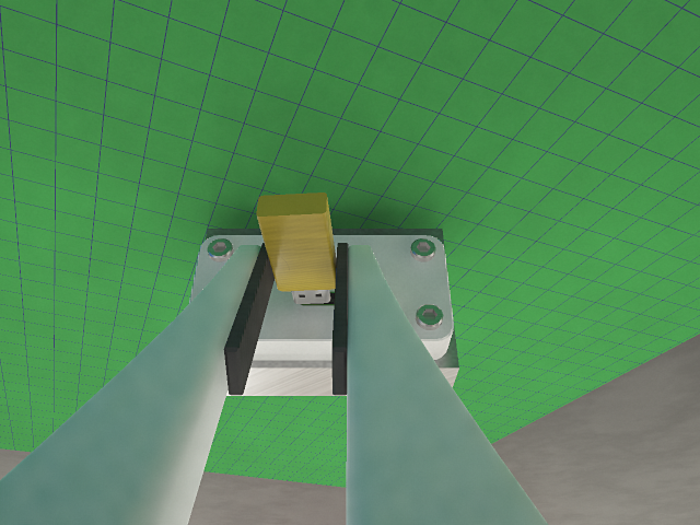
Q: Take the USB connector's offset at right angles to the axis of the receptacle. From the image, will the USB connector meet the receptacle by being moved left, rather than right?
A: No
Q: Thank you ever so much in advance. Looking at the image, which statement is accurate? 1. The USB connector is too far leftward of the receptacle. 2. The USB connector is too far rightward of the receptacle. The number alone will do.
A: 1
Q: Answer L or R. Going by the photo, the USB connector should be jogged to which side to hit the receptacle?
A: R
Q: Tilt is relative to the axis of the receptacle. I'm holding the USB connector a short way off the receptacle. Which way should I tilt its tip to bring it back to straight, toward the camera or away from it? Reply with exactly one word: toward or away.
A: away
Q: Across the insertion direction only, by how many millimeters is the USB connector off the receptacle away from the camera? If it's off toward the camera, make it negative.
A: -1.6 mm
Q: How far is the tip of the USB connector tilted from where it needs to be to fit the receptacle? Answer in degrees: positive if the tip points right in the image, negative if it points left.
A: +4°
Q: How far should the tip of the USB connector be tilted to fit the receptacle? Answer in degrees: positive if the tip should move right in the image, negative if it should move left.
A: -4°
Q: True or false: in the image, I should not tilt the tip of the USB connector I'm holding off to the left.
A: False
